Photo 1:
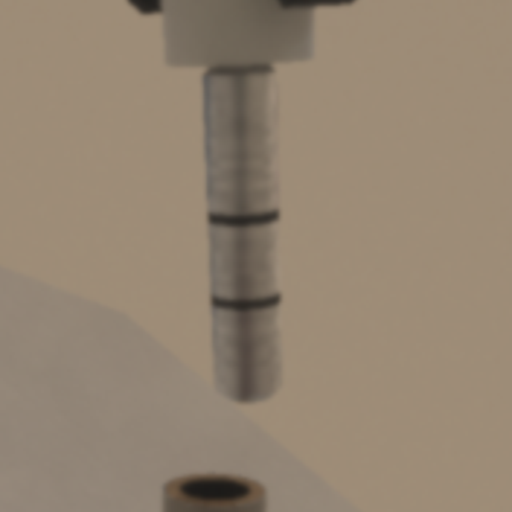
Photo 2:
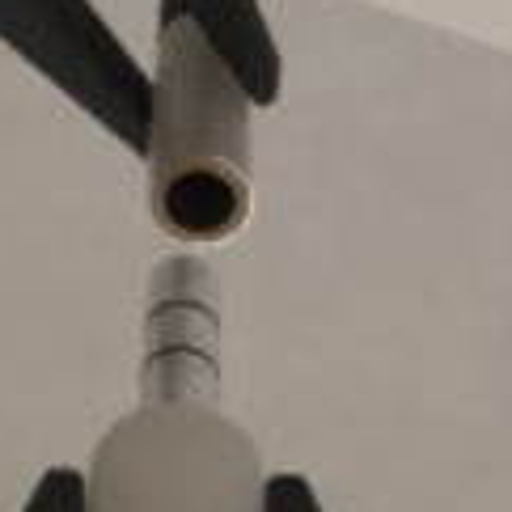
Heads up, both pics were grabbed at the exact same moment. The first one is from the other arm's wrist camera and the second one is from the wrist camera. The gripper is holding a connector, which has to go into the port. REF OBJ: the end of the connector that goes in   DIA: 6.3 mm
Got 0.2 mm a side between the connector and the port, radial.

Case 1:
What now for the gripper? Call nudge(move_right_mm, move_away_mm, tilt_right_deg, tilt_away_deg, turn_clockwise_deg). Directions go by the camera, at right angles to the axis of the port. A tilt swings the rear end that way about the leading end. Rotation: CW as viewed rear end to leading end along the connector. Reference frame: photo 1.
nudge(-2.8, -1.7, 4, 5, 0)
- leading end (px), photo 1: (248, 395)
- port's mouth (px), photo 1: (215, 489)
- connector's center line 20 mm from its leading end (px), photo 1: (242, 180)
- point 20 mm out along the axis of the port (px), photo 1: (221, 279)
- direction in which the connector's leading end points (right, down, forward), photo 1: [0.05, 0.94, 0.34]
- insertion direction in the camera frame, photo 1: [-0.02, 0.96, 0.26]
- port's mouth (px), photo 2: (199, 201)
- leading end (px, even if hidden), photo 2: (184, 282)
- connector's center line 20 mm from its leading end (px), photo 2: (179, 403)
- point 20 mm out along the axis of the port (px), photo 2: (197, 327)
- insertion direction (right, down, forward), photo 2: [0.03, -0.50, 0.87]
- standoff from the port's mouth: 9 mm
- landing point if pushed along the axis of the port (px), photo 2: (185, 228)
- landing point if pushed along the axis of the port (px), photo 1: (245, 485)
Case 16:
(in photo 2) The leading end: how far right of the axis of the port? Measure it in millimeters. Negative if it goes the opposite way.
-1
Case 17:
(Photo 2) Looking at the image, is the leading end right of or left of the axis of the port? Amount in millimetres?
1 mm left
